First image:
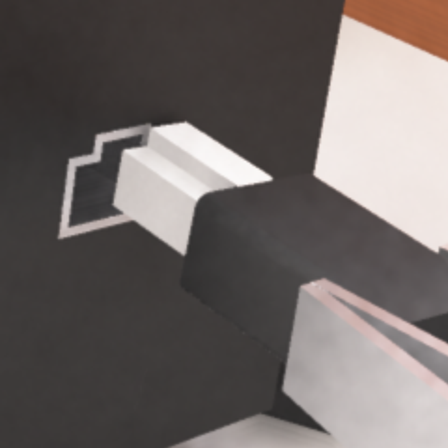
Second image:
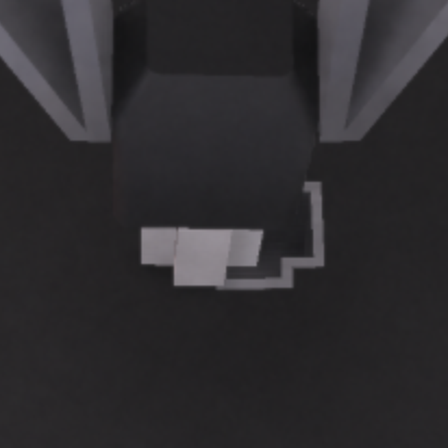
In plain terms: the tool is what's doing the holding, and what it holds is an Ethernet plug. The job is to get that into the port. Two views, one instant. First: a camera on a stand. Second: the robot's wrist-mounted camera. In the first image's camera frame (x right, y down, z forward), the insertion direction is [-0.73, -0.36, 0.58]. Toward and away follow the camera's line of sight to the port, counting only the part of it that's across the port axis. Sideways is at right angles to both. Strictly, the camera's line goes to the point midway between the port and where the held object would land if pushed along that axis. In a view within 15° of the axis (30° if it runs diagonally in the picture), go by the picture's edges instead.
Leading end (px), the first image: [158, 169]
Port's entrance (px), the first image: [115, 186]
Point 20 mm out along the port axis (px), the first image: [241, 262]
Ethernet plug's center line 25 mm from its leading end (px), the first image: [308, 270]
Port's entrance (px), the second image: [252, 225]
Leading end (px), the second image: [198, 236]
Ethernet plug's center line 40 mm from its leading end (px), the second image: [218, 46]
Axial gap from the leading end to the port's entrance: 0.05 cm
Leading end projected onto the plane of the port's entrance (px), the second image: [198, 237]
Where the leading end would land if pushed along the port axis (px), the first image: [155, 167]
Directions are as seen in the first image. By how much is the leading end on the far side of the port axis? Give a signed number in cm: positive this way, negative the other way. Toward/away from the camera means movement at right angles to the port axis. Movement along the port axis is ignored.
+0.40
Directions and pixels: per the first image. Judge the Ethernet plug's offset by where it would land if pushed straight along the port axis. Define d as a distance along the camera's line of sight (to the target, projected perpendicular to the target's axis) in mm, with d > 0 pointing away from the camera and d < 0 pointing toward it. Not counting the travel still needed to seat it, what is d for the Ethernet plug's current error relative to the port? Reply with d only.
4.0
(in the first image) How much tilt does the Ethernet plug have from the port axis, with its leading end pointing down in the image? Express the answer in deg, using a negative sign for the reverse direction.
-3
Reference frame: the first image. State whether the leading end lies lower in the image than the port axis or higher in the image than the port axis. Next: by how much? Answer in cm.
Higher, 0.40 cm
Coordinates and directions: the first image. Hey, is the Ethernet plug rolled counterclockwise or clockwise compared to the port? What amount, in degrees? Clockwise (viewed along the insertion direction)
Clockwise, 1°
